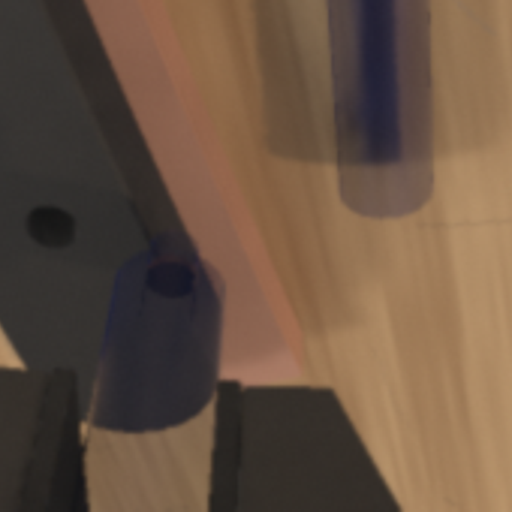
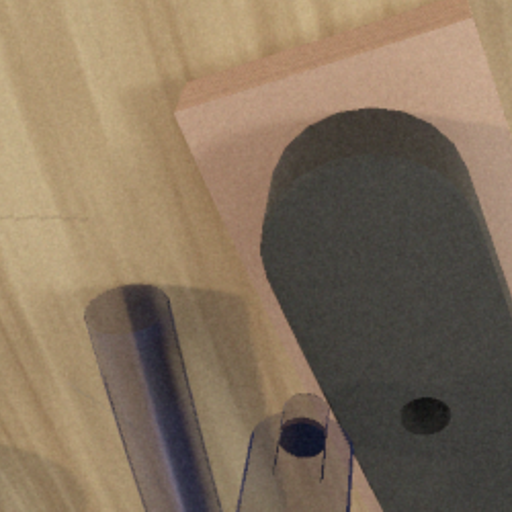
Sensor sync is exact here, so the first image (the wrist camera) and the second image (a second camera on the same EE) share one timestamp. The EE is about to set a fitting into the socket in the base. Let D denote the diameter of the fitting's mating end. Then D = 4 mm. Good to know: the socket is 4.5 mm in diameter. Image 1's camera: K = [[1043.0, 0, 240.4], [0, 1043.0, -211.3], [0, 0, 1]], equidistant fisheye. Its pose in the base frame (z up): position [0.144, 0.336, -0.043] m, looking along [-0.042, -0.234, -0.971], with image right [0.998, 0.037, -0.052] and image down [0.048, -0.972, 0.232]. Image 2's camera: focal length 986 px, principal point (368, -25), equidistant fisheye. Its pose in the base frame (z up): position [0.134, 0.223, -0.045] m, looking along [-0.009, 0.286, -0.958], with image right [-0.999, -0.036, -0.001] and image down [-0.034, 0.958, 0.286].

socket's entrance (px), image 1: (51, 227)
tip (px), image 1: (175, 247)
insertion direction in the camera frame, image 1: [0.05, -0.23, 0.97]
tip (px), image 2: (306, 409)
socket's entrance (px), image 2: (425, 416)
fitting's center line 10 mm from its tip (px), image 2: (296, 489)
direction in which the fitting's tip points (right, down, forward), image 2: [0.03, -0.26, 0.97]
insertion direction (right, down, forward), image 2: [0.00, -0.29, 0.96]
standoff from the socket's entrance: 0.2 mm
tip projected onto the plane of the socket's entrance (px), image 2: (306, 407)
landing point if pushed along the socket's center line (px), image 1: (175, 245)
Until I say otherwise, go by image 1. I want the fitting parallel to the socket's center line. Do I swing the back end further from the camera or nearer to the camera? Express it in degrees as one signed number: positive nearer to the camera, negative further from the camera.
1
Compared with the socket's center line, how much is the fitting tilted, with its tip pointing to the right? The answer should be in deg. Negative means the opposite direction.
-2
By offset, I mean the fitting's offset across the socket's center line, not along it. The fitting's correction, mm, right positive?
-10.1 mm
